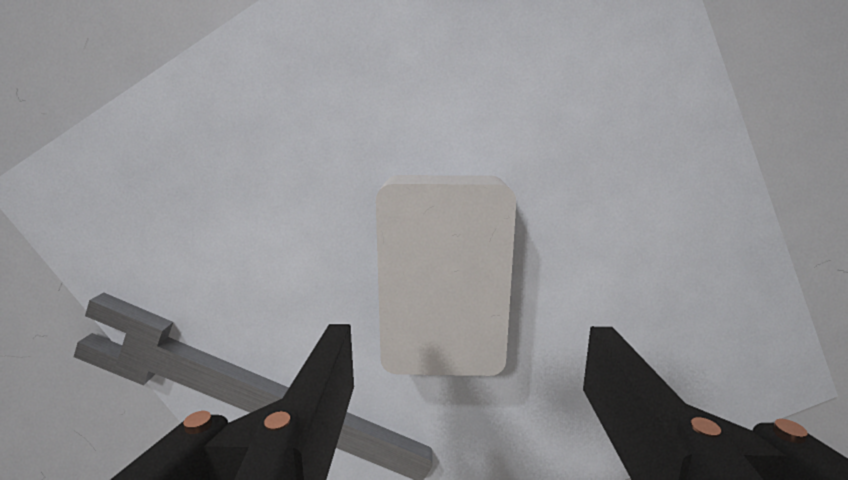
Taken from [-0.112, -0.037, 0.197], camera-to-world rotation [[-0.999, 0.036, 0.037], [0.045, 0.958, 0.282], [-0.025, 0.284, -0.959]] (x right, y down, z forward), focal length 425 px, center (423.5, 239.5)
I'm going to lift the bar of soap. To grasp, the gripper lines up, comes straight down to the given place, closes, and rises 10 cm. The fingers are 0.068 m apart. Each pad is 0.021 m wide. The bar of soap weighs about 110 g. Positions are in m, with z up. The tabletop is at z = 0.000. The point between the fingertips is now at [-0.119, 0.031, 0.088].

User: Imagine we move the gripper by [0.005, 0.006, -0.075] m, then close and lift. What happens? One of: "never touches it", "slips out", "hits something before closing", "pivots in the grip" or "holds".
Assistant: holds
